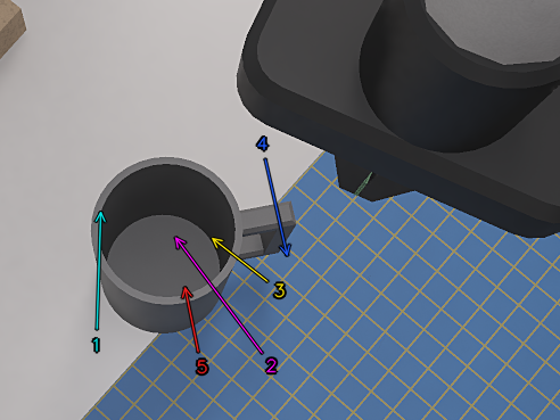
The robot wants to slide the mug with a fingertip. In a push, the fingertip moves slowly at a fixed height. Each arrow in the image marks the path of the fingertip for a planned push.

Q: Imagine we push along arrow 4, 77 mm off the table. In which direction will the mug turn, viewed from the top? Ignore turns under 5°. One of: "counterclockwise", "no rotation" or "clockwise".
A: clockwise

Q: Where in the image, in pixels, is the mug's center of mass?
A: (176, 252)

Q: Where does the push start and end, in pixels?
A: From (265, 159) to (287, 254)
